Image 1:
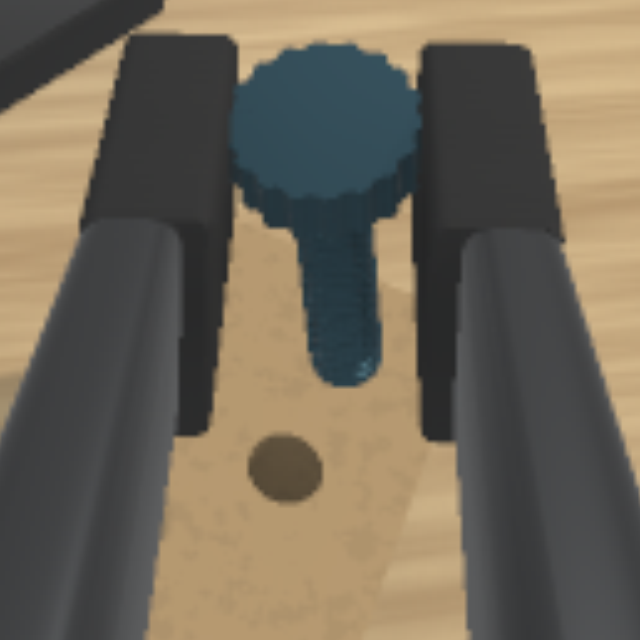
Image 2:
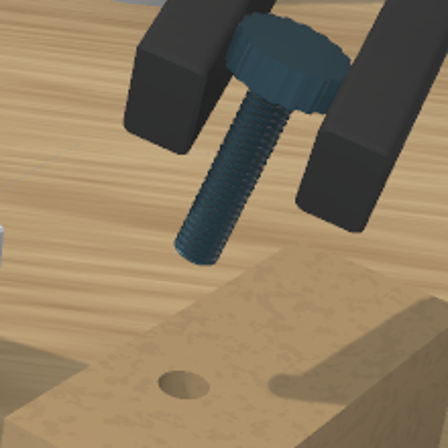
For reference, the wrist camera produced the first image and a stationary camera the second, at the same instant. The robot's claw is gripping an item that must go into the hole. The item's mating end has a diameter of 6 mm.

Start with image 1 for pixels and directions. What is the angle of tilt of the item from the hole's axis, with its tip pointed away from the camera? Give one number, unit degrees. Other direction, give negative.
6
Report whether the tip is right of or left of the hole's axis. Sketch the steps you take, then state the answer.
Tip at (346, 357), hole at (285, 468)
Gap along the axis ≈ 18.5 mm
Pushed straight in, it lands at (298, 479)
Its miss has a component of 15.8 px right
Scale that way ≈ 11.72 px/mm
Offset = 15.8 / 11.72 = 1.3 mm
=> Right
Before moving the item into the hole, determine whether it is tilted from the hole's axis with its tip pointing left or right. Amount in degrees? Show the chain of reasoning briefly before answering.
Tip at (346, 357)
30 mm back along its center line: (324, 122)
If it were straight, that would be at (439, 124)
The difference has a component of 107.9 px left
At about 13.85 px/mm, that's 107.9 / 13.85 = 7.8 mm
Its tail end leans asin(7.8 / 30) = 15° that way, so its tip points right
=> Right, 15°
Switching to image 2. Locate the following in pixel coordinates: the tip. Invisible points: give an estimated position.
(195, 252)
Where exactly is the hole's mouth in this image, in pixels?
(183, 384)
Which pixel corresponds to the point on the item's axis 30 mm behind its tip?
(295, 49)
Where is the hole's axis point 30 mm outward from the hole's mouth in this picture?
(214, 173)
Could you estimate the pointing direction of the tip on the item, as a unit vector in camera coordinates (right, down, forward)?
[-0.37, 0.82, 0.44]
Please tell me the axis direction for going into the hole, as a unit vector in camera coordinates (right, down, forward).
[-0.11, 0.91, 0.40]
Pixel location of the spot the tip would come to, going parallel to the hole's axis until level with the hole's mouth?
(177, 379)
